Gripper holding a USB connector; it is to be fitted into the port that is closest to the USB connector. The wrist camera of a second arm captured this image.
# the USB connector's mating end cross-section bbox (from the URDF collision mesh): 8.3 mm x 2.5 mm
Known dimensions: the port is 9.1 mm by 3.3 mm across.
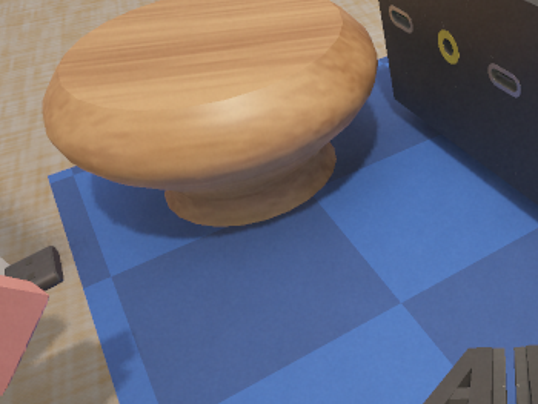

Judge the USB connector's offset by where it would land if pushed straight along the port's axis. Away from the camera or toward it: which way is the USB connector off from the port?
toward
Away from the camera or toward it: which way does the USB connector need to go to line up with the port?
away
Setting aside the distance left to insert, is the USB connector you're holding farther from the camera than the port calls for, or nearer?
Nearer
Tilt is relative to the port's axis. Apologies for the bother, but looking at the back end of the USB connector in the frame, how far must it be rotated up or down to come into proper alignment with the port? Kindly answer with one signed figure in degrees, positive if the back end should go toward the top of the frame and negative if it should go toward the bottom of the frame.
+4.2°
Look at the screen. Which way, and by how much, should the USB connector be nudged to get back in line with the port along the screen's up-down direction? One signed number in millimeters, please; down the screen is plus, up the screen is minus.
+2.1 mm
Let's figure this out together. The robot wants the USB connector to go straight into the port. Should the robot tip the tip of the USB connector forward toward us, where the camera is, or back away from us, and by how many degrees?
Back away from us, 9.9 degrees.
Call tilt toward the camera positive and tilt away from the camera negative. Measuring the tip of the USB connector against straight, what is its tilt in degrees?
+9.9°
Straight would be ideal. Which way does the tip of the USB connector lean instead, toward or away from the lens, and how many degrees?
Toward the lens, 9.9°
